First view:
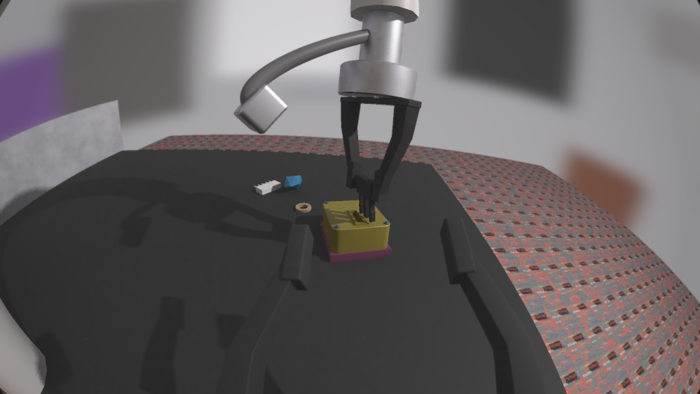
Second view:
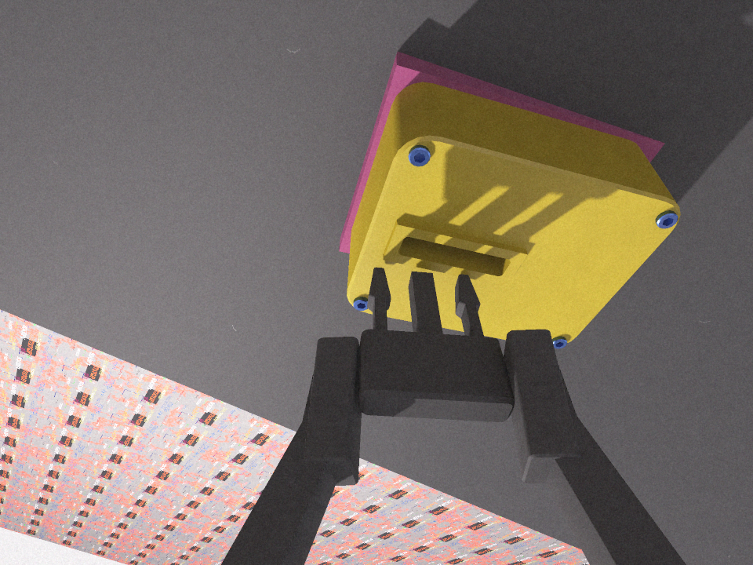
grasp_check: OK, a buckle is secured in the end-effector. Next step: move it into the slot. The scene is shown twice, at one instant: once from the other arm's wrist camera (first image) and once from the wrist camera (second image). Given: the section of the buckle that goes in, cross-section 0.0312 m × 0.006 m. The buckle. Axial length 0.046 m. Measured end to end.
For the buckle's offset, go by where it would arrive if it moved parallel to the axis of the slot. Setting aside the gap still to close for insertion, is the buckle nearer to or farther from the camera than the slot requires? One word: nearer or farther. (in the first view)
nearer
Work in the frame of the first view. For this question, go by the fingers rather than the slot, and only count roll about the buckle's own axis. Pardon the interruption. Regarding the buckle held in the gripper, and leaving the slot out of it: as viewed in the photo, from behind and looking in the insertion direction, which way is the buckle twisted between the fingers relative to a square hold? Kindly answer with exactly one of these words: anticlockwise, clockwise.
clockwise
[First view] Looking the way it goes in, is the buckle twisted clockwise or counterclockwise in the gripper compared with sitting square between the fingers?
It's twisted clockwise in the gripper.
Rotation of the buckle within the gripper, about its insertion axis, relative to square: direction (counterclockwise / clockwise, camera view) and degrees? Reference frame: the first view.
clockwise, 12°
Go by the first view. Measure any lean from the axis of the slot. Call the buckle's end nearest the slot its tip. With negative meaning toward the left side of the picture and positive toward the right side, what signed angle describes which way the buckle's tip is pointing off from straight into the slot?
+6°
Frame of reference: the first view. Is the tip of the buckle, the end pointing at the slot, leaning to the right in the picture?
Yes
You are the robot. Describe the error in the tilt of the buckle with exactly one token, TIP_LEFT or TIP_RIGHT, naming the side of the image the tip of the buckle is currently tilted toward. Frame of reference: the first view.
TIP_RIGHT
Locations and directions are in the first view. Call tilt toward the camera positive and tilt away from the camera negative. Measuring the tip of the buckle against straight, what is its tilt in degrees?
-2°
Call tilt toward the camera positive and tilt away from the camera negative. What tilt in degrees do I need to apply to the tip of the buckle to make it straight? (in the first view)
+2°
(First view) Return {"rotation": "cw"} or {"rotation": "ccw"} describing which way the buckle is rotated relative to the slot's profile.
{"rotation": "ccw"}
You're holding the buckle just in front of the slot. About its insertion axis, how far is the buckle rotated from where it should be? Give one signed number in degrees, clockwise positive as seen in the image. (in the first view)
-9°
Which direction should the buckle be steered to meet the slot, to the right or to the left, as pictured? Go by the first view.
It should be steered to the left.
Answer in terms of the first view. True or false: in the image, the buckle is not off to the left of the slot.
True
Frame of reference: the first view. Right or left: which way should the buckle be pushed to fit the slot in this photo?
It should be pushed to the left.
